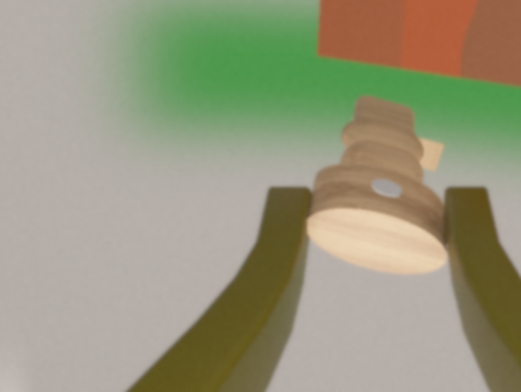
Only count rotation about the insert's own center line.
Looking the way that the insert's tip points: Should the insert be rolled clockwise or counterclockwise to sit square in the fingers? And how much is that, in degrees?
16° counterclockwise
